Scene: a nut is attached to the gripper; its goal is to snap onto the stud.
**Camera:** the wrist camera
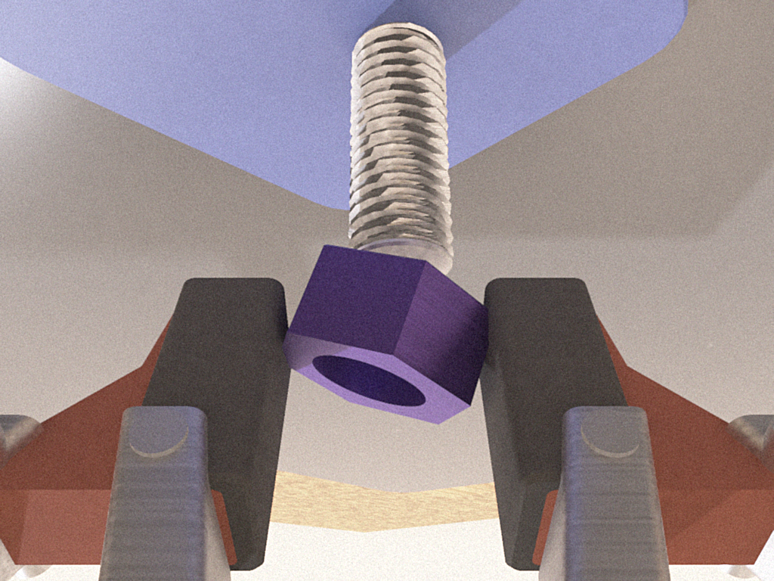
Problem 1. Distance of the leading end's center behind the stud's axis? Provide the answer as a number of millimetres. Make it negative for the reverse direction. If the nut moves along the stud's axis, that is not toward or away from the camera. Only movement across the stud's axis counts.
-0.1
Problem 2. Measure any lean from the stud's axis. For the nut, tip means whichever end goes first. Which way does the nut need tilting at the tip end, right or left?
Left
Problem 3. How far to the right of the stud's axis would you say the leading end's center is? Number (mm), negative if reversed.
-0.1
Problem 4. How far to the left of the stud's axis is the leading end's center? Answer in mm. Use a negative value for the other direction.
0.1
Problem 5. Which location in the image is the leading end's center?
(399, 296)
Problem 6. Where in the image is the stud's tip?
(400, 268)
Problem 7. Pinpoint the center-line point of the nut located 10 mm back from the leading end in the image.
(369, 380)
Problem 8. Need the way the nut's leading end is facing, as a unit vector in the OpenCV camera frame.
[0.32, -0.86, 0.39]
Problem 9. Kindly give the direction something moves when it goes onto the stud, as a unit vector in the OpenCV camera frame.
[0.00, -0.91, 0.41]
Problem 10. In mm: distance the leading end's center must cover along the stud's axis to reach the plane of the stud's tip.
3.5 mm
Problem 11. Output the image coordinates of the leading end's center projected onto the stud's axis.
(400, 296)
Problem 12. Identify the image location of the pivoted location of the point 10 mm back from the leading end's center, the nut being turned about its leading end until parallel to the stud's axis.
(400, 385)
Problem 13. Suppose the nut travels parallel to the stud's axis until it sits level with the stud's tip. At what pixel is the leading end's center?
(399, 267)
